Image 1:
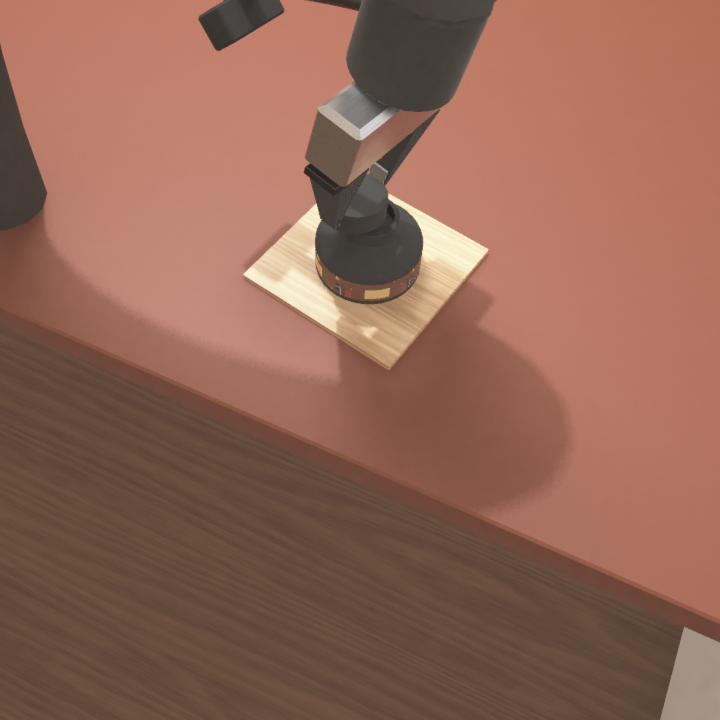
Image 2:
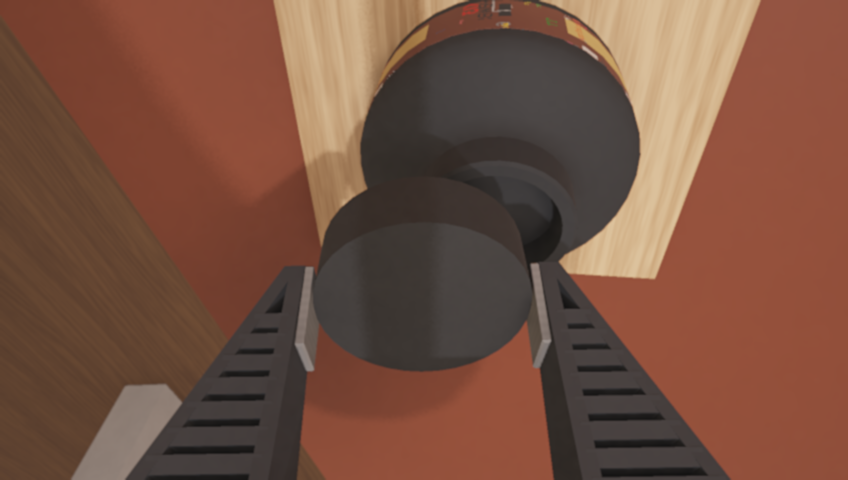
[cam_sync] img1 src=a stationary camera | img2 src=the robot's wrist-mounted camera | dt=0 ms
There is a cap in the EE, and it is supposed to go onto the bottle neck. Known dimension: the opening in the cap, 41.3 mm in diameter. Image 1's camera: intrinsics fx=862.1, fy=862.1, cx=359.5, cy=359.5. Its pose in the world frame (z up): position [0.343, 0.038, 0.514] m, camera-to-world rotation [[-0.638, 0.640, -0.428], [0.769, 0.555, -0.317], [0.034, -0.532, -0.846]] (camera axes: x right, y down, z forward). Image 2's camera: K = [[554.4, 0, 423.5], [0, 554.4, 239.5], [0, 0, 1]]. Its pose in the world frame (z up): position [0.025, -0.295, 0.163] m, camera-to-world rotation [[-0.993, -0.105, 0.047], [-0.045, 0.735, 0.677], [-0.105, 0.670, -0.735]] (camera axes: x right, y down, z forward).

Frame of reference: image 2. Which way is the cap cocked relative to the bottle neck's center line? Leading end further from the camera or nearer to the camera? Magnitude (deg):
1° further
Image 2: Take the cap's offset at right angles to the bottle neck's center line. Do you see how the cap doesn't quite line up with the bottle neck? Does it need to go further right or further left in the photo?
It needs to go further right.
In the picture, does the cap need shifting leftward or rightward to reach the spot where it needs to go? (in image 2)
It needs shifting rightward.
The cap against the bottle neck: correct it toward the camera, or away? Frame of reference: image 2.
away
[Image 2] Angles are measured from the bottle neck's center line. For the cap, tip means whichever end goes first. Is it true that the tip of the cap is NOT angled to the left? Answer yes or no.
no
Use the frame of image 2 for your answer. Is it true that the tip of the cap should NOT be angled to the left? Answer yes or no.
yes
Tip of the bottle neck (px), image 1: (371, 214)
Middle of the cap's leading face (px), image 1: (352, 210)
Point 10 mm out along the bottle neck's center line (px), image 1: (371, 204)
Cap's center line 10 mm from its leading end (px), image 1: (354, 199)
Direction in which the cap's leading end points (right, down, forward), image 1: [-0.09, 0.62, 0.78]
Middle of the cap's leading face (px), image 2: (422, 258)
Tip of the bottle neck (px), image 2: (494, 230)
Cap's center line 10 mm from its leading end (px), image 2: (422, 289)
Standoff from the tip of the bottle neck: 15.7 mm
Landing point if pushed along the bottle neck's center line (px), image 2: (428, 214)
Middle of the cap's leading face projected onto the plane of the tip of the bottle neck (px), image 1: (352, 226)
